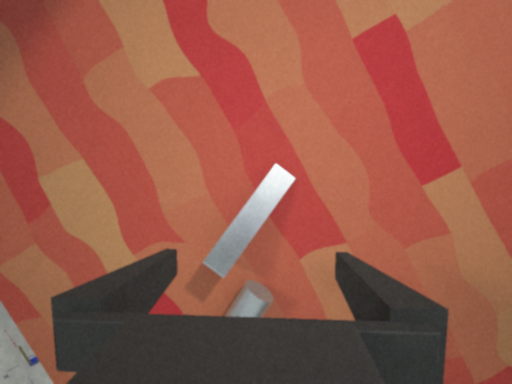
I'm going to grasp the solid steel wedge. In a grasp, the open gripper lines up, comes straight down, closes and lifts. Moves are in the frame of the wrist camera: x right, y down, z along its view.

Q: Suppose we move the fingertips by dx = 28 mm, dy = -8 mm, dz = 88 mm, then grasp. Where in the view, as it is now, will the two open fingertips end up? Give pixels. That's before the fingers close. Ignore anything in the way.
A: [233, 228] and [336, 229]

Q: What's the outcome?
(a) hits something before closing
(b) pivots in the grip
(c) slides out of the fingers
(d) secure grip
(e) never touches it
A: a
